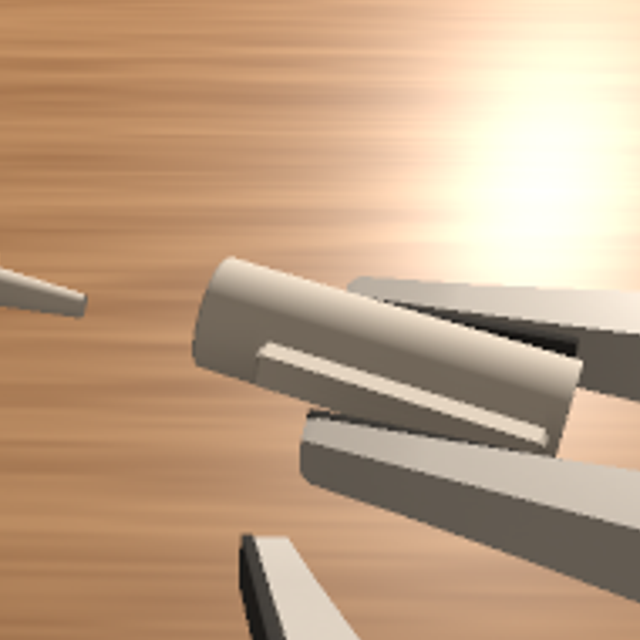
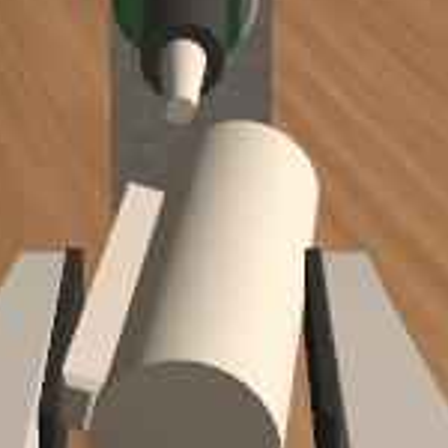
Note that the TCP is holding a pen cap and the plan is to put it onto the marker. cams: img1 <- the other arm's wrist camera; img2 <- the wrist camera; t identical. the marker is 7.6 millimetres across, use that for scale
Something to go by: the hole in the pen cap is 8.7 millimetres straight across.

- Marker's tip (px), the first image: (83, 306)
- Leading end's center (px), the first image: (212, 311)
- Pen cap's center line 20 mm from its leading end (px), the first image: (419, 375)
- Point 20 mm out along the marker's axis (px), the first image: (292, 354)
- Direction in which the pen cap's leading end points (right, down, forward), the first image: [-0.90, -0.26, 0.34]
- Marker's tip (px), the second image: (180, 110)
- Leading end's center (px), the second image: (242, 189)
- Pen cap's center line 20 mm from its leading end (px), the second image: (210, 330)
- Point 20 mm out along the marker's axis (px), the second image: (175, 228)
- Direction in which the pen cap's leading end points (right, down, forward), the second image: [0.11, -0.23, 0.97]
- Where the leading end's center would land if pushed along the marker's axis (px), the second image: (240, 125)
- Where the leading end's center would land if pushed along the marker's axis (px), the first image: (99, 285)
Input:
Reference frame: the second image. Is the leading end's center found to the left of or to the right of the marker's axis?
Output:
Right
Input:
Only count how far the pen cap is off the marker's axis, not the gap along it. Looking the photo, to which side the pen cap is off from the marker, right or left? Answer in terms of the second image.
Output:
Right
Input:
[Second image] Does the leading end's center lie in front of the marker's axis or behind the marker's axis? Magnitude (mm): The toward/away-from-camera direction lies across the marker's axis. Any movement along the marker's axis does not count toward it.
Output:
1.2 mm behind
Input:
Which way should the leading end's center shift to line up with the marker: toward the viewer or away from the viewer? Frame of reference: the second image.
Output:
Toward
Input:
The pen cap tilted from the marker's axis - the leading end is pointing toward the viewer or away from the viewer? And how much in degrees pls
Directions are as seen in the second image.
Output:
0.0°
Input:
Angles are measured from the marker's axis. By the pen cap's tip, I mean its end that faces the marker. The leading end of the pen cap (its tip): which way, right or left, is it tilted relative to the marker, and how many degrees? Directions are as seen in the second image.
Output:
Right, 6.4°
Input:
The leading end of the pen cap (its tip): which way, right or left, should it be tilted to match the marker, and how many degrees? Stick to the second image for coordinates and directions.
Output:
Left, 6.4°
